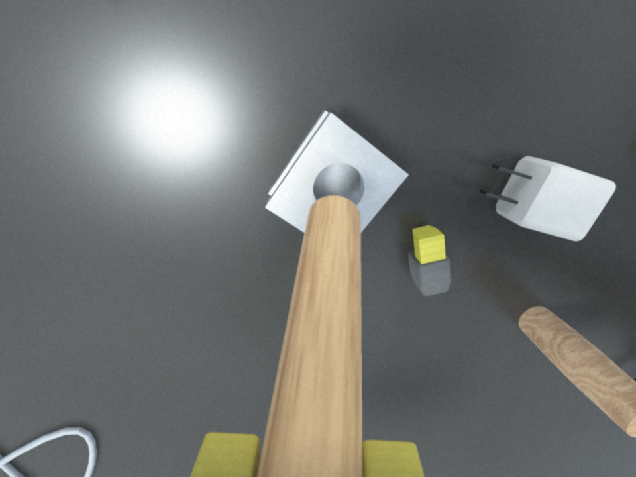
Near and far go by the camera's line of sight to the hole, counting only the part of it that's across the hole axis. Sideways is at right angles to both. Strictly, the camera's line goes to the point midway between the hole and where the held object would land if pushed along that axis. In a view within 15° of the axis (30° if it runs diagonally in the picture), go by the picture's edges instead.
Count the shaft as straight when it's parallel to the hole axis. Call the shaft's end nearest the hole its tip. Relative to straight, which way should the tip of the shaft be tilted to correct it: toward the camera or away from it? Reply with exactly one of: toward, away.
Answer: away
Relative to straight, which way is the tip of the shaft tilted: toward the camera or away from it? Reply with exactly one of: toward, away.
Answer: toward
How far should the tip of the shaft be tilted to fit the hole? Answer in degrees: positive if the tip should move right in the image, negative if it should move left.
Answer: -16.0°
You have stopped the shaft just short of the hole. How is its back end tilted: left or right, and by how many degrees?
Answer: Left, 16.0°
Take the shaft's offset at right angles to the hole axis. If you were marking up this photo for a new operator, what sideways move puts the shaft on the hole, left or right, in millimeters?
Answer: Right, 5.1 mm
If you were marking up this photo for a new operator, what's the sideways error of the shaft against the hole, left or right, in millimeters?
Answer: Left, 5.1 mm
